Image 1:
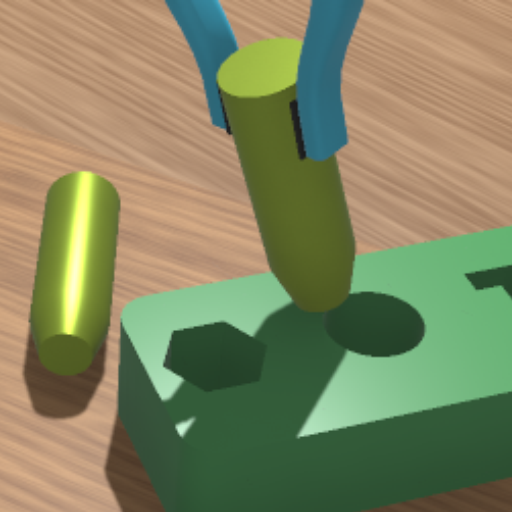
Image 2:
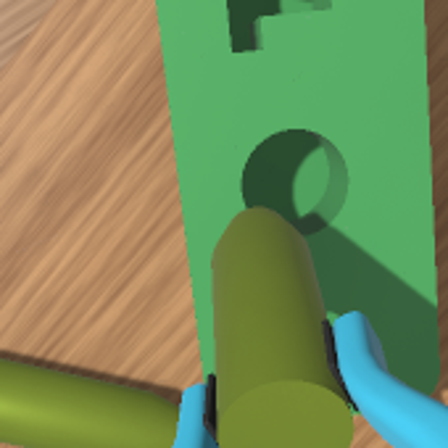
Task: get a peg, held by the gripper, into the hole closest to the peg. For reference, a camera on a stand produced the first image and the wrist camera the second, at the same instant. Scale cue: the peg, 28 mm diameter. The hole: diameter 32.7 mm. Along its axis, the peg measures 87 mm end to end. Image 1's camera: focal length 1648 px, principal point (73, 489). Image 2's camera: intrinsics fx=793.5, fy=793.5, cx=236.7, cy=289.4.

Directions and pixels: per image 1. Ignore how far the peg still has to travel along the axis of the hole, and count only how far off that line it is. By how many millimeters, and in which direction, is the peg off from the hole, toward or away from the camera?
5.3 mm away from the camera
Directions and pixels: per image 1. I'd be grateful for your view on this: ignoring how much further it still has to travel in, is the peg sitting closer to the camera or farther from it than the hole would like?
farther
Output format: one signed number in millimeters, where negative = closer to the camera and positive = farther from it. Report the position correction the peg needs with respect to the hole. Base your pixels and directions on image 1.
-5.3
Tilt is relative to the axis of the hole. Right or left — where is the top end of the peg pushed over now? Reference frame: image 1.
It is pushed over to the left.
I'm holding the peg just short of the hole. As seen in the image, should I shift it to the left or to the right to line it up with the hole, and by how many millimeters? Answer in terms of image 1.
To the right, 18.0 mm
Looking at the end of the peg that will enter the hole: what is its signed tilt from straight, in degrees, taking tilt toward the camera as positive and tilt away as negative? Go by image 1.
-5°
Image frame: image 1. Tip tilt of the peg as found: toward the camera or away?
As found, the tip is tilted 5° away from the camera.
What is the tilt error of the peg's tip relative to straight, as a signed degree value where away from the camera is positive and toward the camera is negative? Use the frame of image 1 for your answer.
+5°
